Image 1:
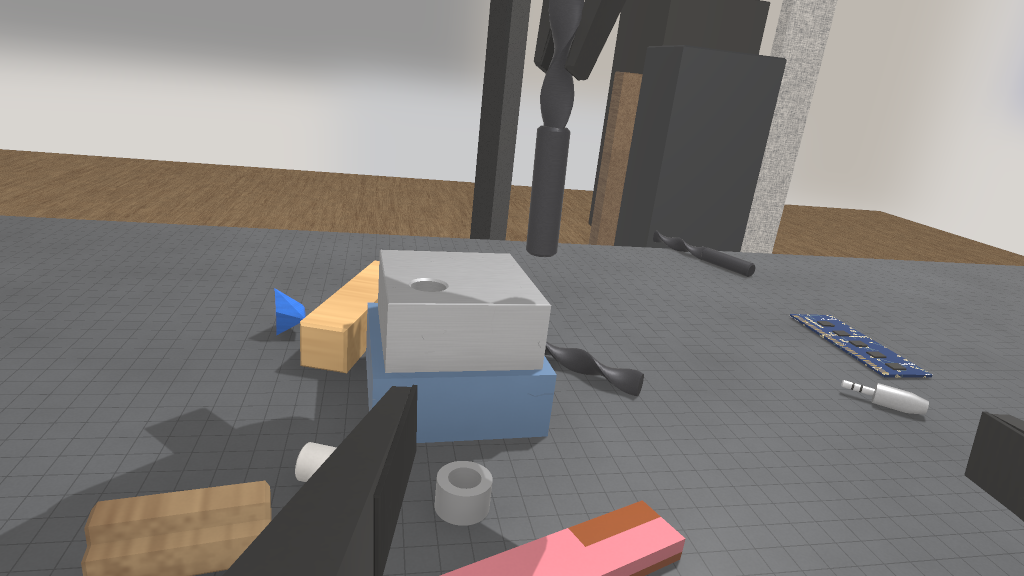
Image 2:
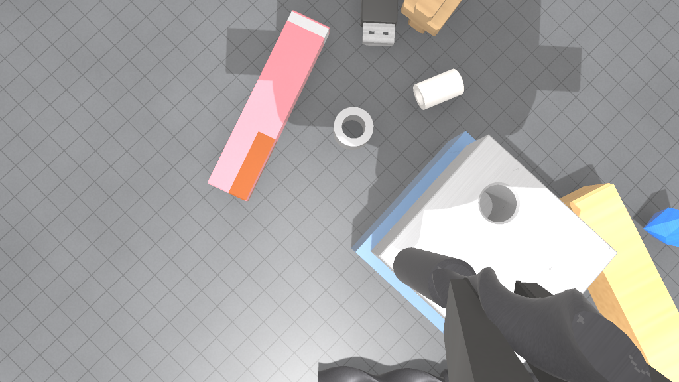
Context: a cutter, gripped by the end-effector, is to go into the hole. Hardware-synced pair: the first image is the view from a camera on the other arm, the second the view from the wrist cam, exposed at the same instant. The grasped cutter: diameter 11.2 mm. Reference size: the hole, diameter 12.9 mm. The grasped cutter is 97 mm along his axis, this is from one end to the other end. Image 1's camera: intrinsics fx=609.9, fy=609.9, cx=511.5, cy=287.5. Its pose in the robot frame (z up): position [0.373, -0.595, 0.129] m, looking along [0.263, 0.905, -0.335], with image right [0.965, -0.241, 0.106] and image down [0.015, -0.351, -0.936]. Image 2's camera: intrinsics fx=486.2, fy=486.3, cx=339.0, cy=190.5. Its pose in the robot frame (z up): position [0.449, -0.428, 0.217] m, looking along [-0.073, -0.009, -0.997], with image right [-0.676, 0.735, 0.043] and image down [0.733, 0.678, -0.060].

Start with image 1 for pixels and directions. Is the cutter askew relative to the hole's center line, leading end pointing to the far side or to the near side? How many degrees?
near side, 1°

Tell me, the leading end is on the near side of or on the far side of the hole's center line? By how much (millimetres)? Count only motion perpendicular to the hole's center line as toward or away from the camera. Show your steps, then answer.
Image 1: leading end at (541, 253), hole at (428, 284)
Image 2: leading end at (410, 265), hole at (499, 203)
Let g be the gap along the axis, d the offset away from image 1's camera, and s the offset to the right in image 1
s ≈ 39.1 mm
In image 1 it looks 13.5 mm out along the axis: 0.94 g + 0.34 d - 0.03 s = 13.5
In image 2 it looks 16.3 mm across the axis (down is positive): 0.88 d + 0.48 s = 16.3
Solving: g = 16.6 mm, d = -2.8 mm
Final answer: near side, 2.8 mm

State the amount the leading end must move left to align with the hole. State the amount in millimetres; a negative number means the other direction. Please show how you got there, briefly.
Leading end at (541, 253), hole at (428, 284)
Gap along the axis ≈ 16.7 mm
Pushed straight in, it lands at (535, 297)
Its miss has a component of 107.6 px right
Scale that way ≈ 2.75 px/mm
Offset = 107.6 / 2.75 = 39.1 mm
Final answer: 39.1

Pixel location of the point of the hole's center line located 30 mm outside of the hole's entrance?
(433, 203)

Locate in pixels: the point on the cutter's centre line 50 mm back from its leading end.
(556, 107)

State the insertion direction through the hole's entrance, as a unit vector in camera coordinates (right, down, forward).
[-0.11, 0.94, 0.34]

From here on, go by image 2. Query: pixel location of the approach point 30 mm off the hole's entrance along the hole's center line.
(538, 199)

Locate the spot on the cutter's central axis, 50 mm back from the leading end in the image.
(464, 289)

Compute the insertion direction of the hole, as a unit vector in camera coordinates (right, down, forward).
[-0.04, 0.06, 1.00]

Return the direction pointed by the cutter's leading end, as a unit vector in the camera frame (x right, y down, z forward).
[-0.07, 0.06, 1.00]

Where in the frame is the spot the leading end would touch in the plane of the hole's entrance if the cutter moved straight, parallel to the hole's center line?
(401, 261)

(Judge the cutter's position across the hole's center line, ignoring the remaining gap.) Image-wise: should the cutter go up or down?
Up

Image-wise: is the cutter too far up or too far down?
Too far down
